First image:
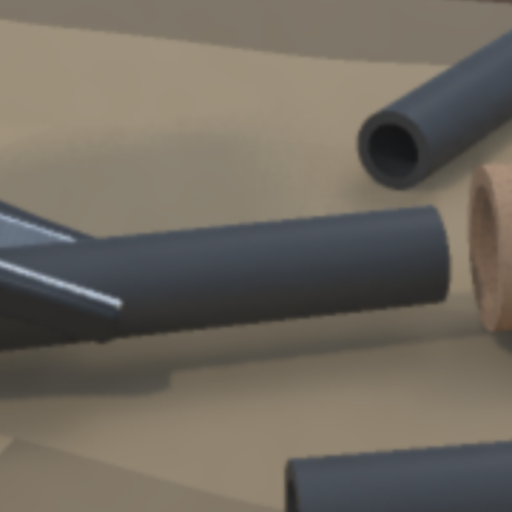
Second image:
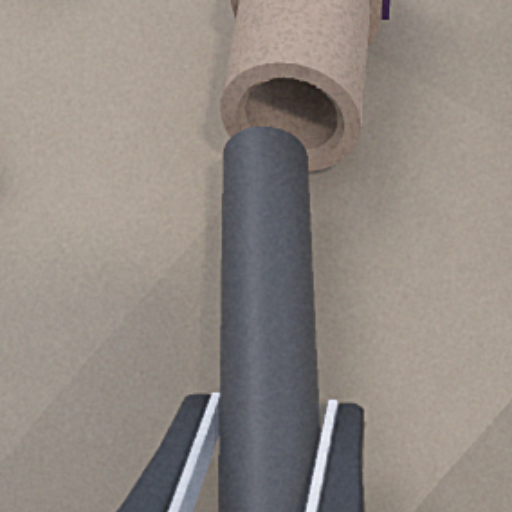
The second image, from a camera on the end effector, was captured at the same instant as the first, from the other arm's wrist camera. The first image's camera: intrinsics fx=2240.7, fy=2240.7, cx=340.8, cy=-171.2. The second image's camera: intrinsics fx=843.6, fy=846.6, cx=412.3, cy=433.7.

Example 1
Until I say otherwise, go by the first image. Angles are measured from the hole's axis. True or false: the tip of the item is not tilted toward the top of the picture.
False
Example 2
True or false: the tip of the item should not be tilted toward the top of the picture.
True
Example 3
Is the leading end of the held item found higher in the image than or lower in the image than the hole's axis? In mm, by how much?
0 mm
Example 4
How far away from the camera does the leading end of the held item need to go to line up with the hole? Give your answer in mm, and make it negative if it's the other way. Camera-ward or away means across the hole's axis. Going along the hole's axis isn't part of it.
-4
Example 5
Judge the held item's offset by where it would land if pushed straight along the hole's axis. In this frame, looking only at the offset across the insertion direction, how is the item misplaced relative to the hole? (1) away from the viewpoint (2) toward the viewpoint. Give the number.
1
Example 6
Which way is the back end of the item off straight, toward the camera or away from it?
Toward the camera, by 7°.
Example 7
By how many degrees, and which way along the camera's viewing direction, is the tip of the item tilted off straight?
7° away from the camera
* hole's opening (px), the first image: x=484, y=247
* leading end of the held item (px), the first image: x=435, y=254
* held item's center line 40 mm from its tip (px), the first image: x=153, y=283
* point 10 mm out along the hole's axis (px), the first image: x=413, y=251
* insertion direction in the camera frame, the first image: [0.99, -0.03, 0.15]
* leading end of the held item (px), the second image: x=265, y=158
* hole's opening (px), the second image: x=291, y=121
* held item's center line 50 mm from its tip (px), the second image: x=270, y=436
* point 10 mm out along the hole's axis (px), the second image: x=285, y=167
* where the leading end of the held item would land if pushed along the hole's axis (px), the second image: x=269, y=130
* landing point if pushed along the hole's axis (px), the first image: x=478, y=251
